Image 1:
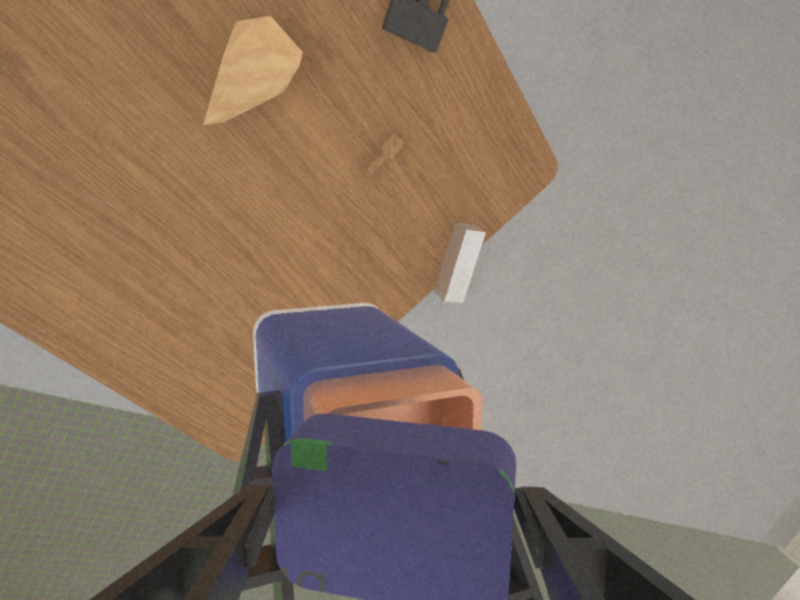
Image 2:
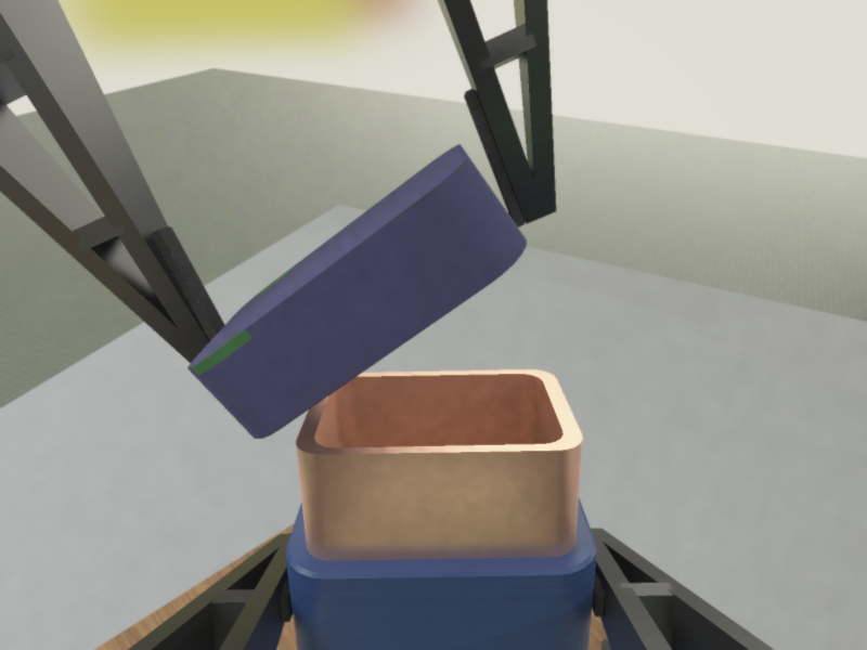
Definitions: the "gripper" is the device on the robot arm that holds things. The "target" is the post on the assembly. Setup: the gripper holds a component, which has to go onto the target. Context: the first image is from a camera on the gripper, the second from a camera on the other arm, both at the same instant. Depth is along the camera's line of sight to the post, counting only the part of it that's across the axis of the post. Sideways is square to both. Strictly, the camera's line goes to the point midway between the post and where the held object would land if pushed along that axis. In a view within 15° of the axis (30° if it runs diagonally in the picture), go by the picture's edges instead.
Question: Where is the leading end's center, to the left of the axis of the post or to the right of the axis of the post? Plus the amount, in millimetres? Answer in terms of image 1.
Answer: 7 mm left
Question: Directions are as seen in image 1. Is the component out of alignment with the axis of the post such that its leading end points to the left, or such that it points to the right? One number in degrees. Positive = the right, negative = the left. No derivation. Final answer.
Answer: 29
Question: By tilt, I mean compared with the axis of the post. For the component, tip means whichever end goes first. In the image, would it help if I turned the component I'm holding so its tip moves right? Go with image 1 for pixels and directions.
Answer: No
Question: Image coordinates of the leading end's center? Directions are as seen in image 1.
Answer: [402, 492]
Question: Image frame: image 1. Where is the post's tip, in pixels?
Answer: [405, 451]
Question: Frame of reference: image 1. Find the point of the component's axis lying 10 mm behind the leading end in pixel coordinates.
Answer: [392, 518]
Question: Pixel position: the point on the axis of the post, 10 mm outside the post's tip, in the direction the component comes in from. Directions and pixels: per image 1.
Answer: [421, 470]
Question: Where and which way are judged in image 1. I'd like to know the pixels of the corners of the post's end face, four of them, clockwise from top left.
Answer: [320, 410], [483, 385], [478, 486], [323, 521]
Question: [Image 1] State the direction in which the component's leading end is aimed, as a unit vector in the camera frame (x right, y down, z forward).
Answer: [0.23, -0.23, 0.95]
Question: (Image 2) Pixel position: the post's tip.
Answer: [438, 406]
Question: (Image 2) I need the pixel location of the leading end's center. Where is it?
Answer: [388, 317]
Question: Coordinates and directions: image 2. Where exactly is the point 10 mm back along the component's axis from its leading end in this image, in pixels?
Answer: [350, 268]
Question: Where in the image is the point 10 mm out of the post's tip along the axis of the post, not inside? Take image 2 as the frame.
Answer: [437, 352]
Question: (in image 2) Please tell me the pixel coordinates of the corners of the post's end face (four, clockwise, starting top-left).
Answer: [323, 373], [552, 369], [588, 449], [289, 455]
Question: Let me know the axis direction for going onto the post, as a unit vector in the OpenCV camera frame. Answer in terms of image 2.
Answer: [0.02, 0.94, 0.33]
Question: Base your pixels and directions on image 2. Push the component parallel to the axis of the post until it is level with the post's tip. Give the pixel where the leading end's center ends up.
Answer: [393, 408]
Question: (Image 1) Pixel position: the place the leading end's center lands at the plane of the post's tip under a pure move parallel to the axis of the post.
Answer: [377, 459]
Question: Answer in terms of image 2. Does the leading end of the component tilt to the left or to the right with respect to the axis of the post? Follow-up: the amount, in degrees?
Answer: 35° right
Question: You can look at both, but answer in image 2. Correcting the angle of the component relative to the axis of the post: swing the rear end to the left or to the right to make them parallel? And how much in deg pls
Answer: 35° right
